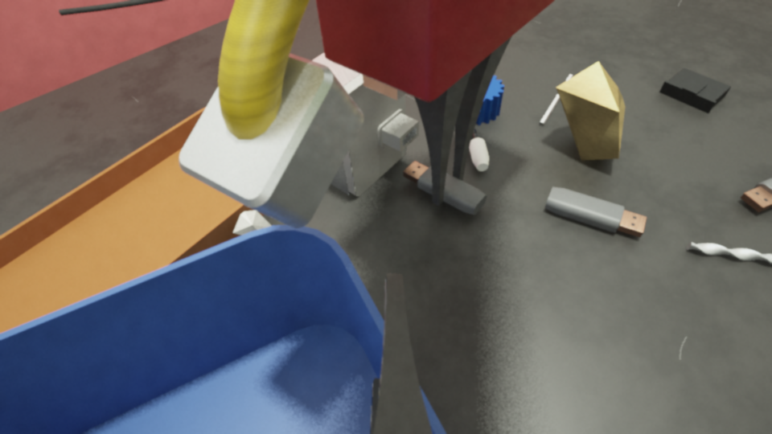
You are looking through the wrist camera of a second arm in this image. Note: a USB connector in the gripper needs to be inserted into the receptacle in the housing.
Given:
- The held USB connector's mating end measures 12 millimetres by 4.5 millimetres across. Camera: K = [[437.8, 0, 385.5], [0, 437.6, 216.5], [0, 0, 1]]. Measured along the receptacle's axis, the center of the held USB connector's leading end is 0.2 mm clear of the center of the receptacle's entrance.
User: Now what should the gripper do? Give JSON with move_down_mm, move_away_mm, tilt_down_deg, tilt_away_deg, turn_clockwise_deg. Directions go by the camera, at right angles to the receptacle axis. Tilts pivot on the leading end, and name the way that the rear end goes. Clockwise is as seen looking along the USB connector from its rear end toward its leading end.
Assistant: {"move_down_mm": -17.1, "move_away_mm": -17.3, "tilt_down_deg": 0, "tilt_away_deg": 0, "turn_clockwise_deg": -2}

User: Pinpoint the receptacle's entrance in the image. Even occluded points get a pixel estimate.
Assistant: (409, 136)

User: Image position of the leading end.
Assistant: (408, 168)

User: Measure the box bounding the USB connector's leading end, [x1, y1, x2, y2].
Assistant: [402, 160, 414, 176]

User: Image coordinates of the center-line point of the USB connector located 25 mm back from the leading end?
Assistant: (442, 185)

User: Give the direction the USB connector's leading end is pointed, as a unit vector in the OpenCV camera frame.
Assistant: [-0.78, -0.46, 0.43]

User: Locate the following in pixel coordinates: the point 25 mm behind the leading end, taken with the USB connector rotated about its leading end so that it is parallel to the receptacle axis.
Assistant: (442, 185)

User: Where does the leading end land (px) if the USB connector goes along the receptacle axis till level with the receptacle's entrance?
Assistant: (408, 168)

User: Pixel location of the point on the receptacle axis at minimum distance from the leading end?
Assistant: (409, 136)
